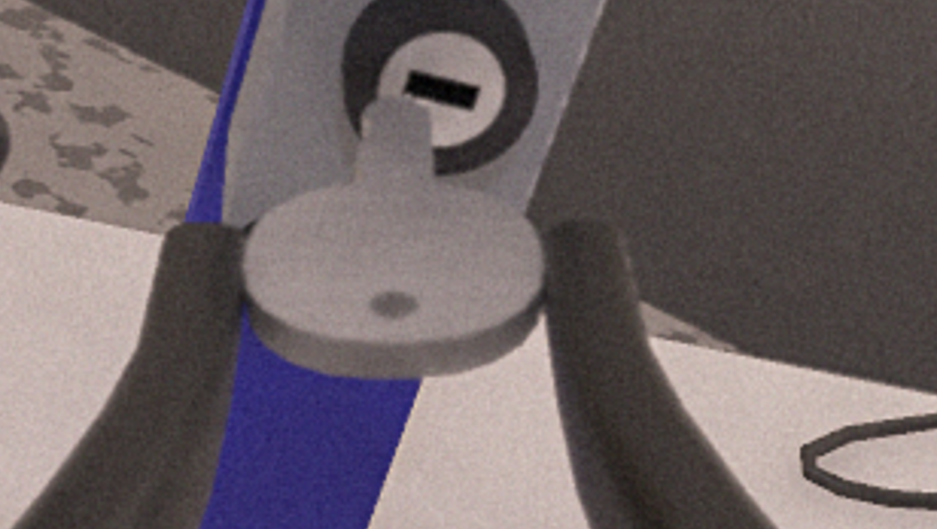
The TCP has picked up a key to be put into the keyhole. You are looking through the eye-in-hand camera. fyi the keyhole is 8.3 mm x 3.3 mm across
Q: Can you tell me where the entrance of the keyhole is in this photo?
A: (441, 90)
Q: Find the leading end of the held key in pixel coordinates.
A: (393, 106)
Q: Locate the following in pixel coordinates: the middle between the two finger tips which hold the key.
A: (393, 256)
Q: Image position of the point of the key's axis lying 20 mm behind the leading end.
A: (393, 202)
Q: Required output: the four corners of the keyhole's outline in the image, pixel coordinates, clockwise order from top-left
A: (409, 68), (482, 86), (472, 112), (401, 94)
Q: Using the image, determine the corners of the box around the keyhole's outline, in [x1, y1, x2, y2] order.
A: [401, 68, 482, 112]
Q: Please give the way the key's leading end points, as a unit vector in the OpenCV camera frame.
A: [-0.01, -0.42, 0.91]
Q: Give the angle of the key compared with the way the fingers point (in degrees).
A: 0
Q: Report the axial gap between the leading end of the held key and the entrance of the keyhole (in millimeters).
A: 4.5
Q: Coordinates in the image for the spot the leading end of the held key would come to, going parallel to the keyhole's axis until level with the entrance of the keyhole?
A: (391, 88)
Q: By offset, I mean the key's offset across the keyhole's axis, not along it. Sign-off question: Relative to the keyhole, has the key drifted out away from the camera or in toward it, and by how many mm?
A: In toward the camera, 1.2 mm
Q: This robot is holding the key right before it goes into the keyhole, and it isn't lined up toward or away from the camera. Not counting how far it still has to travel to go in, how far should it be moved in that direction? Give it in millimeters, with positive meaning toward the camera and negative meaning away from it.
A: -1.2 mm
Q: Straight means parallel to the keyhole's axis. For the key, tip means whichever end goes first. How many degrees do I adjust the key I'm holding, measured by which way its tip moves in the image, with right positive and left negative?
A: -3°
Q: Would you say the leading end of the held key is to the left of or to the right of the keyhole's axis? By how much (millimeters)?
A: 5.4 mm left
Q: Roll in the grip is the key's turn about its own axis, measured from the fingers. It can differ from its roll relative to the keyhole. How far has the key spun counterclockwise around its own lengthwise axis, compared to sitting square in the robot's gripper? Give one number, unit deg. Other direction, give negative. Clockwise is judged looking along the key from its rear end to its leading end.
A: 0
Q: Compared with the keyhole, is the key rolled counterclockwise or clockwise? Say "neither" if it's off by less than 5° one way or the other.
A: counterclockwise
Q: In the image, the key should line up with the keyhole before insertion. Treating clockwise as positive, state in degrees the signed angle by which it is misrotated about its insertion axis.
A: -17°
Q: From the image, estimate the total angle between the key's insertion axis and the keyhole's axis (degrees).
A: 3
